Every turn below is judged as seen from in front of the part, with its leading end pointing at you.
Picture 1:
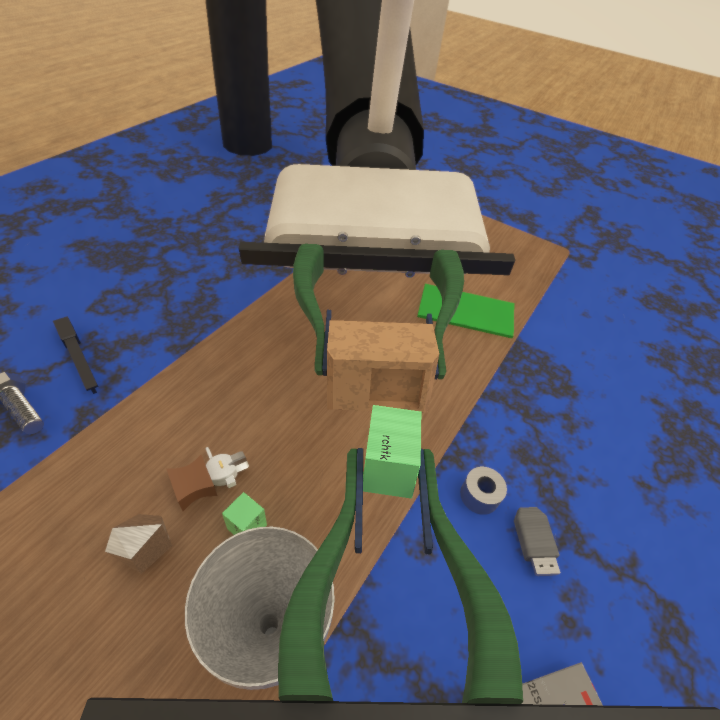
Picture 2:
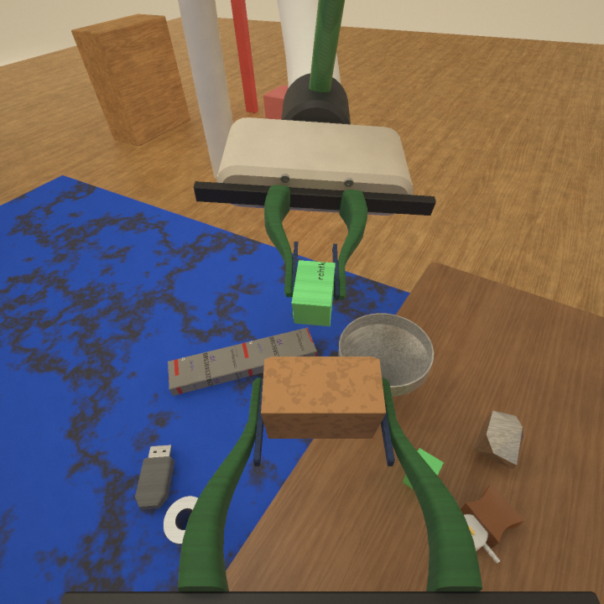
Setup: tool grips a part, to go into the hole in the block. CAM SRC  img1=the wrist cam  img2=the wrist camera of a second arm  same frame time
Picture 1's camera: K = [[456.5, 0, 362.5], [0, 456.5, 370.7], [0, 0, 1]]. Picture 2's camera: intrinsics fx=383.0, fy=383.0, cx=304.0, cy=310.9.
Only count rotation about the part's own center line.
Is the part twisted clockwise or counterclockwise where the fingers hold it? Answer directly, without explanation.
counterclockwise

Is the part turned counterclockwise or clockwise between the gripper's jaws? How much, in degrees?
counterclockwise, 5°
